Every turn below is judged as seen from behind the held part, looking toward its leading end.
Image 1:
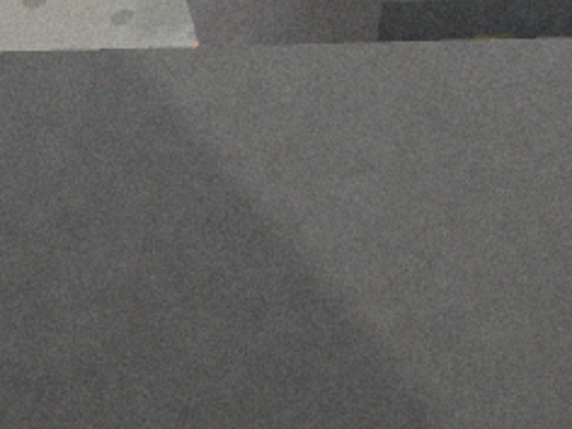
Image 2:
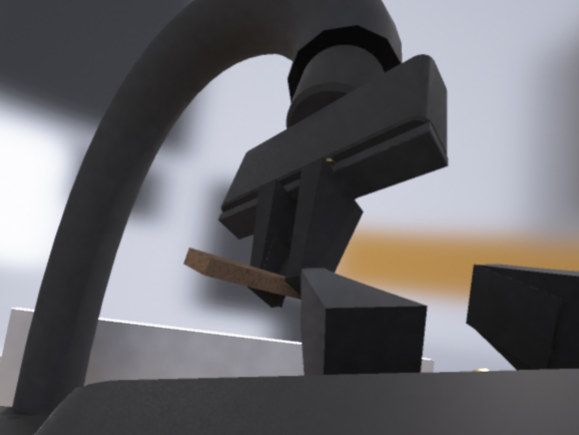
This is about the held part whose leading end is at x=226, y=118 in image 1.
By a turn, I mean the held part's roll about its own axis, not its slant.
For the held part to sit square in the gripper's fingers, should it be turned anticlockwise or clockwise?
Clockwise
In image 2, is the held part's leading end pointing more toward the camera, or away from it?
Toward
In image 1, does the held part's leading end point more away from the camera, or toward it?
Away
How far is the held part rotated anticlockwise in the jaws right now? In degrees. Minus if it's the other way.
28.2
